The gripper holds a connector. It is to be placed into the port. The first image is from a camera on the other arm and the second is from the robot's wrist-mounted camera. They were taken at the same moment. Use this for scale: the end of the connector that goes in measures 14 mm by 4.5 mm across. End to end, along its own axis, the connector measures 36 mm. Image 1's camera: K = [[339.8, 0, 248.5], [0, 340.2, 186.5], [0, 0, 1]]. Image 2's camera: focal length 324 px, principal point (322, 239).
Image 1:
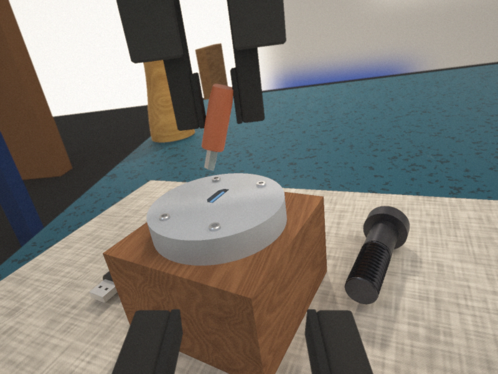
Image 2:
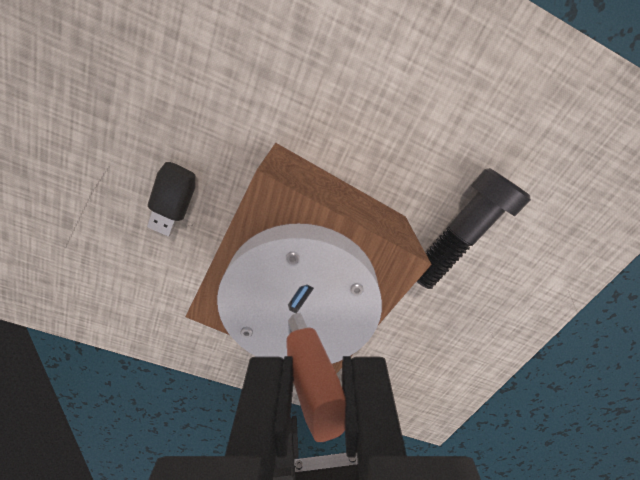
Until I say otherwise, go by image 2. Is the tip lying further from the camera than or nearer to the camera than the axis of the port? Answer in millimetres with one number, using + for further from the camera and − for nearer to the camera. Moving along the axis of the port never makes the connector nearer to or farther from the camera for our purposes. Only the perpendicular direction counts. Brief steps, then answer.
Image 2: tip at (294, 330), port at (299, 298)
Image 1: tip at (210, 164), port at (217, 195)
Let g be the gap along the axis, d the offset away from image 2's camera, and s the offset to the right in image 2
s ≈ -0.3 mm
In image 2 it looks 10.7 mm out along the axis: 0.62 g + 0.78 d = 10.7
In image 1 it looks 14.4 mm out along the axis: 0.91 g - 0.41 d - 0.12 s = 14.4
Solving: g = 16.2 mm, d = 0.9 mm
Final answer: 0.9

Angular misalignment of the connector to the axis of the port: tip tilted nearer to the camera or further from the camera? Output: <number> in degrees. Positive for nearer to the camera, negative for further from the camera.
-6

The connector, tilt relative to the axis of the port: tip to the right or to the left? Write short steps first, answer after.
Tip at (294, 330)
30 mm back along its center line: (322, 402)
If it were straight, that would be at (284, 412)
The difference has a component of 36.8 px to the right
At about 3.82 px/mm, that's 36.8 / 3.82 = 9.6 mm
Its rear end leans asin(9.6 / 30) = 19° that way, so its tip points to the left
Final answer: left

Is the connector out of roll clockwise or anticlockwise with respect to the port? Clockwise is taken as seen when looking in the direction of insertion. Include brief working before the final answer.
Across its tip, its midline runs from (288, 331) to (301, 328)
Matched to the port, that would run from (289, 328) to (300, 331)
So it's rolled about 30° anticlockwise
Final answer: anticlockwise

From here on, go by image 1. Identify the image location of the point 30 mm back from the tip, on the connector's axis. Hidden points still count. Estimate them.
(221, 99)

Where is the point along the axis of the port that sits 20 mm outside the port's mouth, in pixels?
(209, 156)

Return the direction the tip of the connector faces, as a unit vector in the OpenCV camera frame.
[-0.20, 0.91, 0.36]

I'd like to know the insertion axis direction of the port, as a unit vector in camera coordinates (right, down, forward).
[0.13, 0.90, 0.42]

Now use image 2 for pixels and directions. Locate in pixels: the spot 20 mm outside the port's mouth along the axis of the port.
(294, 336)

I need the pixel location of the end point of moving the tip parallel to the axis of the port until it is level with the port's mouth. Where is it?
(298, 300)

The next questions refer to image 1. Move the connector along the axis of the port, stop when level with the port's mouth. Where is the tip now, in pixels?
(216, 196)

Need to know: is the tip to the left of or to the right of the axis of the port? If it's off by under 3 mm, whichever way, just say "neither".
neither

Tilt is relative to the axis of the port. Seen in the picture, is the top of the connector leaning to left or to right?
right

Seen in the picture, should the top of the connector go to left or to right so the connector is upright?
left
